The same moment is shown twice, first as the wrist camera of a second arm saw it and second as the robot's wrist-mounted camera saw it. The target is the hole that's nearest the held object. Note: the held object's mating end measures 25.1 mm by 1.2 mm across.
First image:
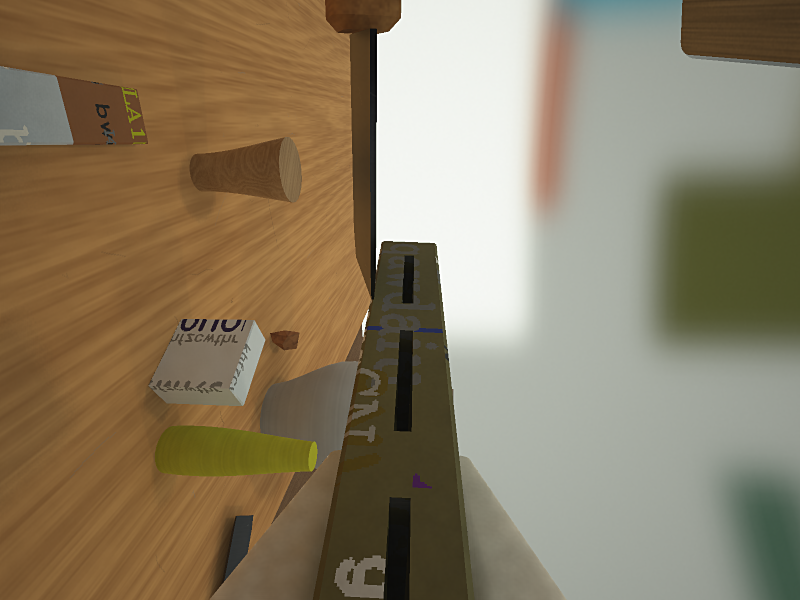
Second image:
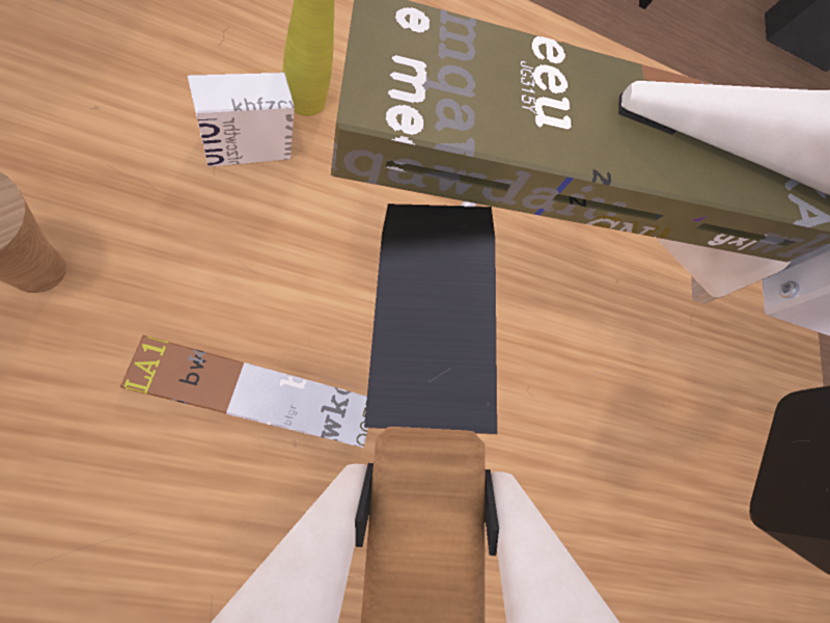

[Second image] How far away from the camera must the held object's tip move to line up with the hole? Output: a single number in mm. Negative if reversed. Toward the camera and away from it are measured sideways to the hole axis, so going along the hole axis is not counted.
-10.5
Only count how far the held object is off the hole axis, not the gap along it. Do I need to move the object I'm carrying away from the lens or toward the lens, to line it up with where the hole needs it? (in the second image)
I need to move it toward the lens.
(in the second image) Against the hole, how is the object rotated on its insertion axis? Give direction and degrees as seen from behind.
Anticlockwise 15°
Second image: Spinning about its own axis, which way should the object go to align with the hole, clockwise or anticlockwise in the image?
It should go clockwise.
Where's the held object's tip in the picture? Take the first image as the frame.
x=364, y=276
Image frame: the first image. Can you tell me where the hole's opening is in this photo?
x=408, y=276
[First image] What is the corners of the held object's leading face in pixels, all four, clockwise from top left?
x=356, y=257, x=358, y=257, x=373, y=298, x=371, y=298
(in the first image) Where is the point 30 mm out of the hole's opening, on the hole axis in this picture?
x=414, y=147
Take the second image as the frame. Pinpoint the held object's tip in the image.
x=439, y=205
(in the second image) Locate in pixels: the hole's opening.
x=449, y=176
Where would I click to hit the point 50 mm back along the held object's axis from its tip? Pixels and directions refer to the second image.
x=430, y=430
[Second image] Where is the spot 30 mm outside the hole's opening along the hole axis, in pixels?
x=444, y=311
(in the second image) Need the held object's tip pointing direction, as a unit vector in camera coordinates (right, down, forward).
[0.05, -0.93, 0.36]
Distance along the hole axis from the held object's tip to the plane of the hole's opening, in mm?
0.1 mm
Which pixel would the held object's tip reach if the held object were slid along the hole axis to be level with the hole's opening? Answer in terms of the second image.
x=439, y=205
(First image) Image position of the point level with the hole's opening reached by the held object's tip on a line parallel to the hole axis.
x=364, y=276
